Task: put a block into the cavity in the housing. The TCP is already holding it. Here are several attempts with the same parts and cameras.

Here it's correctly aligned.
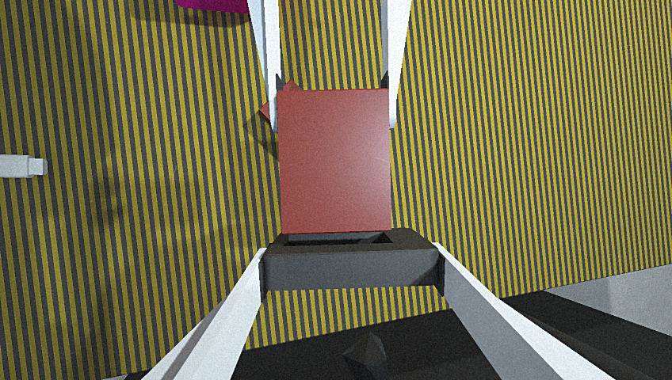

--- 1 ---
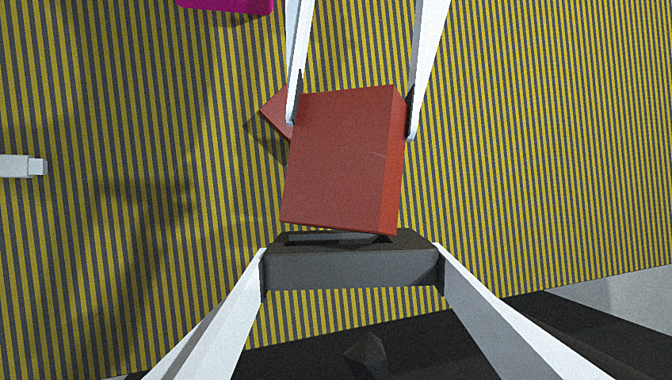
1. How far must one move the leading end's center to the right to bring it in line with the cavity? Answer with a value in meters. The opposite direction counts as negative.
-0.0004
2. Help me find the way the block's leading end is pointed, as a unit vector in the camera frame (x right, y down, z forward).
[-0.13, 0.98, -0.14]

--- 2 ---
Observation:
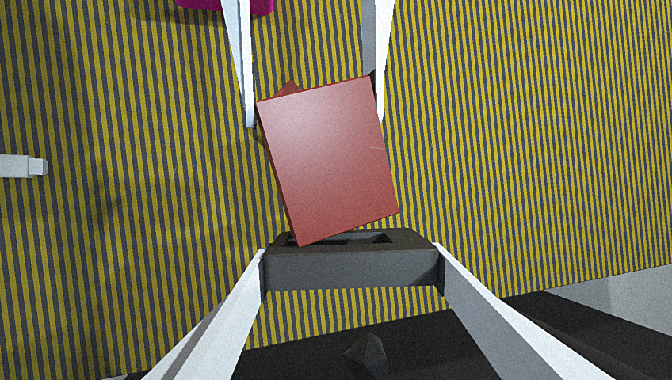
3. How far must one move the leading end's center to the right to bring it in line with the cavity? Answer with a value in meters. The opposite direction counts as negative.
-0.0036
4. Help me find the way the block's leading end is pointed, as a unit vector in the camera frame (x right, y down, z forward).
[0.25, 0.95, 0.21]

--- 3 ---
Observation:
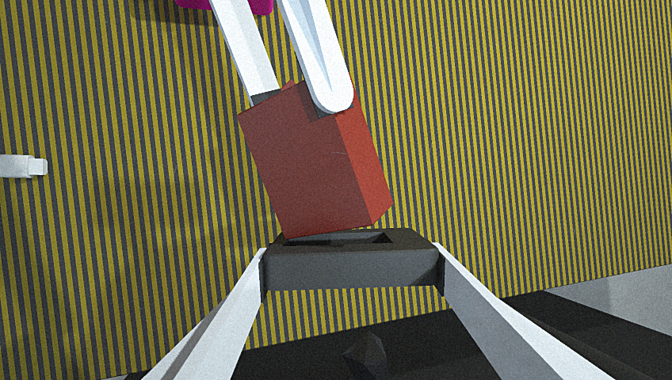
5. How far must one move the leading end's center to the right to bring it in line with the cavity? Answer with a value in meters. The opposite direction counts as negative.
-0.0013
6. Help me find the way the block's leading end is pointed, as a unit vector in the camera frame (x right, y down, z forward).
[0.34, 0.93, 0.16]

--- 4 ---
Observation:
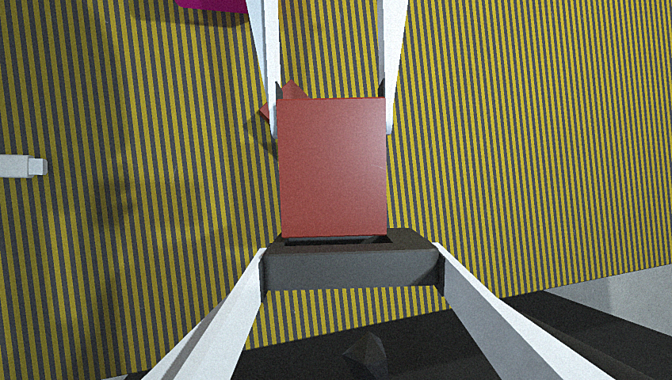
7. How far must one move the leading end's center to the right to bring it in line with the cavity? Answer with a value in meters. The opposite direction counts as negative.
0.0012
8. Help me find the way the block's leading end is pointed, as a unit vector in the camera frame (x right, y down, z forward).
[0.02, 0.99, 0.11]
